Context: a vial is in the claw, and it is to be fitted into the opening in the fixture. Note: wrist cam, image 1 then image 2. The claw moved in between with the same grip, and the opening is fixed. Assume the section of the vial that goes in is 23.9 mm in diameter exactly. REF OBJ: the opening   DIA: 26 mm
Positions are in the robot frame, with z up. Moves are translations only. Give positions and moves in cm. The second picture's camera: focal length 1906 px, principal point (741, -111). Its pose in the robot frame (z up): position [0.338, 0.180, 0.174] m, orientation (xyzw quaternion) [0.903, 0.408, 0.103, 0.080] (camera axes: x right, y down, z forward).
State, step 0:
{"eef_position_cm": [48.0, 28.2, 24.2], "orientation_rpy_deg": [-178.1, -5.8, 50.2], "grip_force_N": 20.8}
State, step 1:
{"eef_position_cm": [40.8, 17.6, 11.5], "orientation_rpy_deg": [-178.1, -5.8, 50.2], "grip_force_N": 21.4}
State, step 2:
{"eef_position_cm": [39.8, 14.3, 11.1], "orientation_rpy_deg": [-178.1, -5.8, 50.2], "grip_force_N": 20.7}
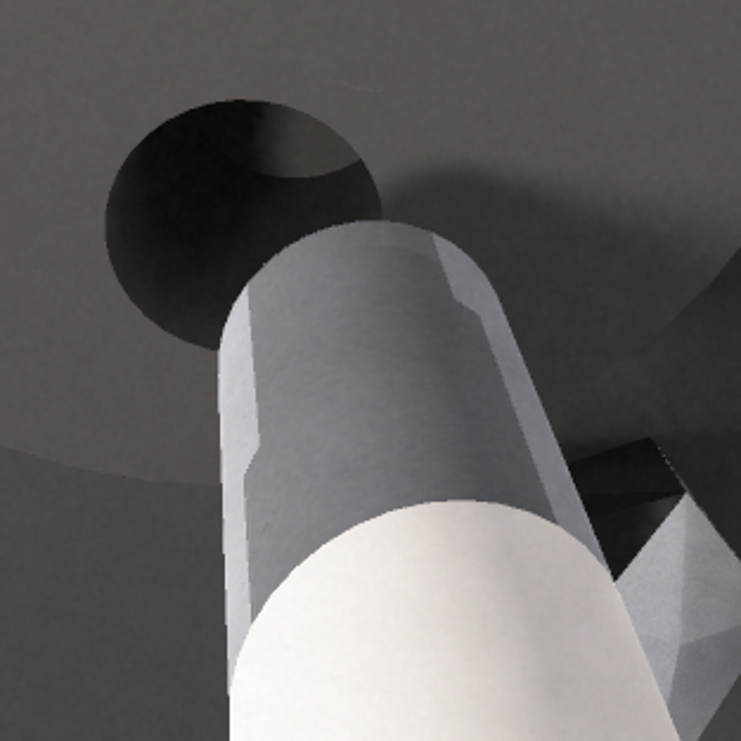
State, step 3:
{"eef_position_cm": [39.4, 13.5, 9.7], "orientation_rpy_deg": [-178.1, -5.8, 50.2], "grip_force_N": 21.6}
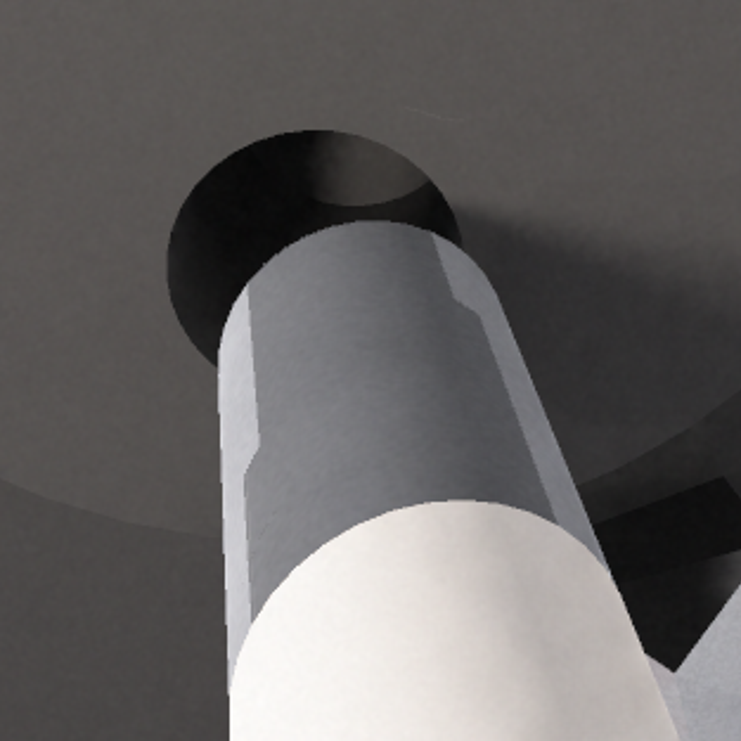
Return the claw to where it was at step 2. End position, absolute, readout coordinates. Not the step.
[39.8, 14.3, 11.1]
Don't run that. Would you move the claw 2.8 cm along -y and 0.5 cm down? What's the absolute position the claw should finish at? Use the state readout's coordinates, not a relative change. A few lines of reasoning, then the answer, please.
Now at [39.4, 13.5, 9.7]
Move by [0.0, -2.8, -0.5]
x: 39.4 + 0.0 = 39.4
y: 13.5 - 2.8 = 10.7
z: 9.7 - 0.5 = 9.2
So: [39.4, 10.7, 9.2]
